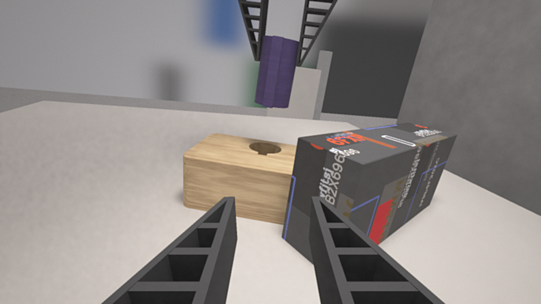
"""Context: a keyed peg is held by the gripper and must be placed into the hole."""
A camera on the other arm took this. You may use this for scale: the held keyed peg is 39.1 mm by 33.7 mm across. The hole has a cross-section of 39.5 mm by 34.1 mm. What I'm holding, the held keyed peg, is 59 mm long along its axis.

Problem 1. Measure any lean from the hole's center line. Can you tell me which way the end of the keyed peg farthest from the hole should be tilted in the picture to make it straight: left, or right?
Left
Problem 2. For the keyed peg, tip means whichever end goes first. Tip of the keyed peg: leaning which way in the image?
Left
